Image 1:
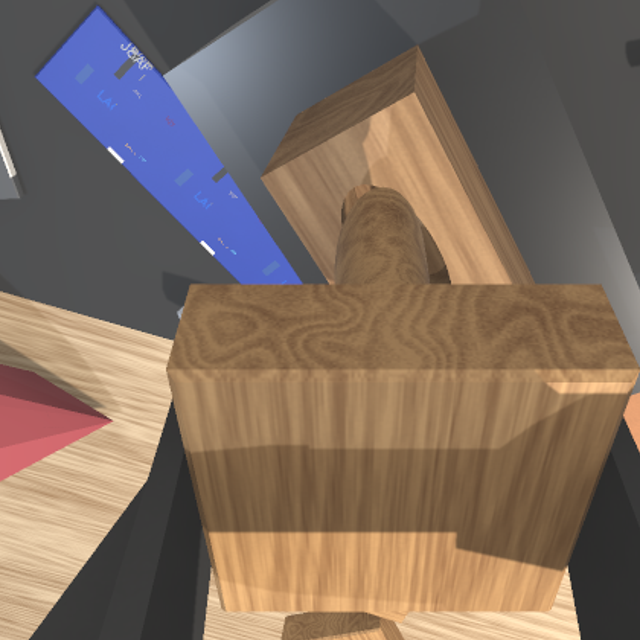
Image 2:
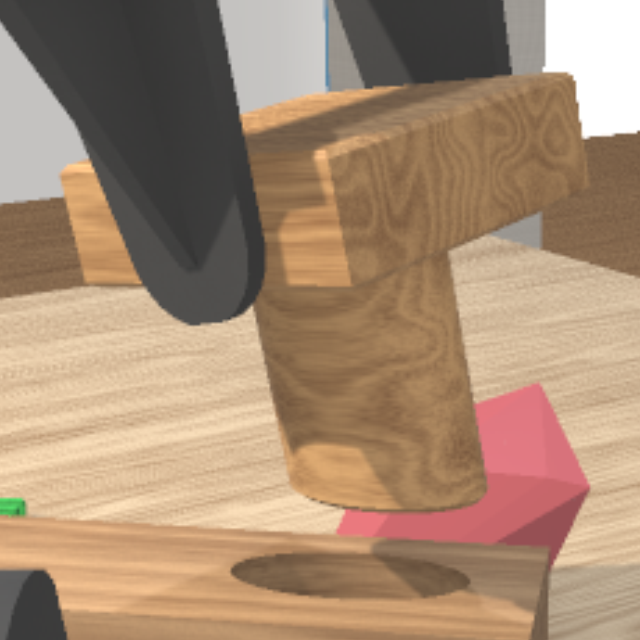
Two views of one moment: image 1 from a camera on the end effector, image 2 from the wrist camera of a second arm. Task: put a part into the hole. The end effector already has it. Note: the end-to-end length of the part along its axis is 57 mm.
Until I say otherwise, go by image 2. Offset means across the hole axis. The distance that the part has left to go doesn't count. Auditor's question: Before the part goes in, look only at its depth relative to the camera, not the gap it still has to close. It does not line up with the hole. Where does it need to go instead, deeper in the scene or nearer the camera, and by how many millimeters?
Deeper in the scene, 0.7 mm

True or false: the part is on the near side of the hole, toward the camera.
True

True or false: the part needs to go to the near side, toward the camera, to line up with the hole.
False

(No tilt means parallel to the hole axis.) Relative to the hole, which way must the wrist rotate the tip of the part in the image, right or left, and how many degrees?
Left, 9.5 degrees

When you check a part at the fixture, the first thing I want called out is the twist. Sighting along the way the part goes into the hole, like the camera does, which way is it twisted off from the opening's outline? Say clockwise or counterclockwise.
clockwise

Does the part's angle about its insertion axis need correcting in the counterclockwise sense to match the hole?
Yes.

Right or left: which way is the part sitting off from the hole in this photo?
right
